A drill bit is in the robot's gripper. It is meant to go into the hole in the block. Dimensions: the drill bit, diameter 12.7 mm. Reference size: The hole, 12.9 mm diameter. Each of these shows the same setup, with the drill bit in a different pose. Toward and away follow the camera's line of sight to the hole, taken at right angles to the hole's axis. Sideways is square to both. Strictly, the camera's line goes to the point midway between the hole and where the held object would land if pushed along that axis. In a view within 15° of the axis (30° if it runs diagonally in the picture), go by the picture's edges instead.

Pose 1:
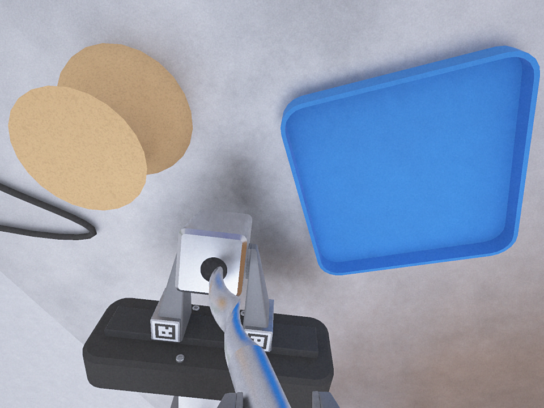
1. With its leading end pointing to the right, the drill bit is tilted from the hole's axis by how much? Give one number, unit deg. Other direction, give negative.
-20
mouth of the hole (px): (213, 270)

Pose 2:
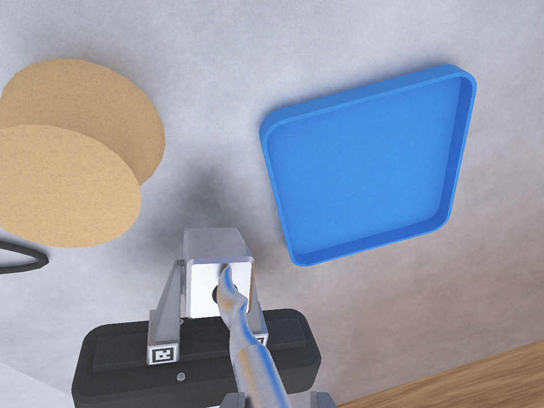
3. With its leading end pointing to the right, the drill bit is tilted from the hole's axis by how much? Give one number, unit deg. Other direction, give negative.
0
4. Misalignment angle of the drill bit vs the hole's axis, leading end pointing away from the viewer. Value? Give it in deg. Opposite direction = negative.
-1
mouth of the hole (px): (225, 293)

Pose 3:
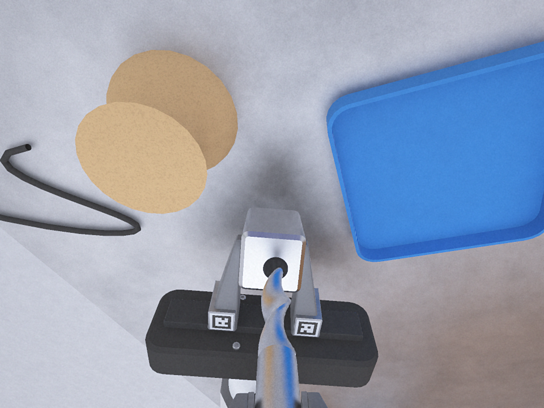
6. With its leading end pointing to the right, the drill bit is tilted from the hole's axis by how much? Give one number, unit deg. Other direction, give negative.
0
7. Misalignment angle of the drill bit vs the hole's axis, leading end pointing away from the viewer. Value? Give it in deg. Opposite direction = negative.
0
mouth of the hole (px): (275, 268)

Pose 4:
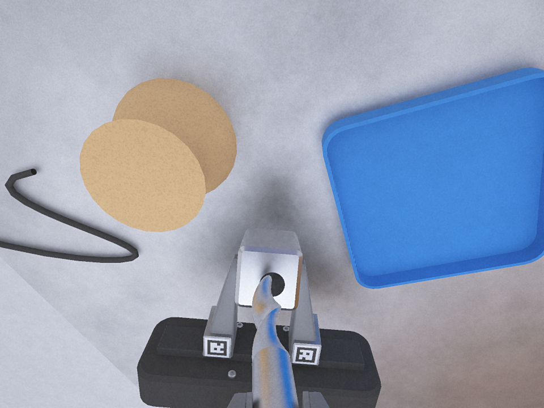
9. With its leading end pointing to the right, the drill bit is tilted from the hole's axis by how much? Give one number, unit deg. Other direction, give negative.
-4
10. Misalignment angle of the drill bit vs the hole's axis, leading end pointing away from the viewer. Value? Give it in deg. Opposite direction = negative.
-4
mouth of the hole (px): (272, 284)

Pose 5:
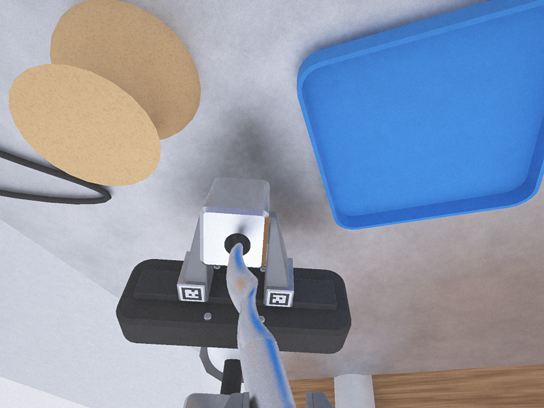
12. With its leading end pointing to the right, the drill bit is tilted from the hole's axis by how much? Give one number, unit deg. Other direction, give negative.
-14
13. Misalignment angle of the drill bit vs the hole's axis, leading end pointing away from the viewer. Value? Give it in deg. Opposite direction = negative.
-1
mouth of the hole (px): (237, 245)

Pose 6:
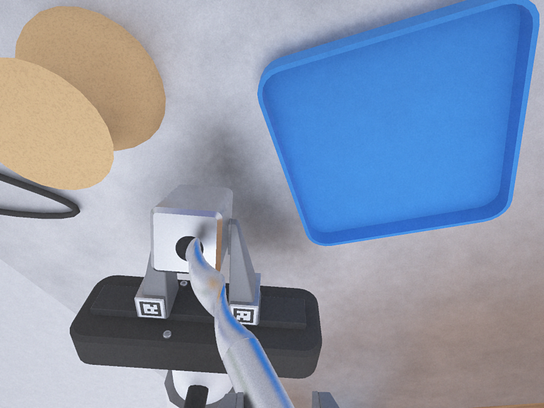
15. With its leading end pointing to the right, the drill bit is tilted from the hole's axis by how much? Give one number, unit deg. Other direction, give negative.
-31
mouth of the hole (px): (189, 248)

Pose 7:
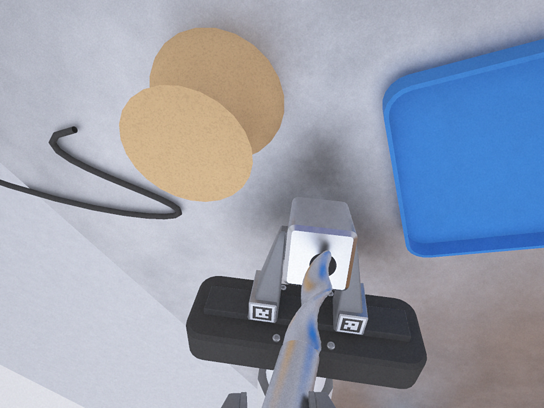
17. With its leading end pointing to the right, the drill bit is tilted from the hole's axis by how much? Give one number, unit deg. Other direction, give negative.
10
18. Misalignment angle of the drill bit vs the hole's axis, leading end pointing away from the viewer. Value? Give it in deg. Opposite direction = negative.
-4
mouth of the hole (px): (322, 265)

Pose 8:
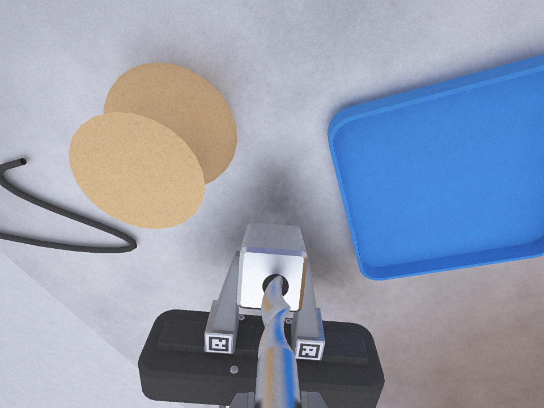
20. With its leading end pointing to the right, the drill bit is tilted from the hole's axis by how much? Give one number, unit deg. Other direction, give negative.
0
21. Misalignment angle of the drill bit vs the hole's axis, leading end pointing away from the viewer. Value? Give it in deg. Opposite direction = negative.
0
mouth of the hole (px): (275, 286)
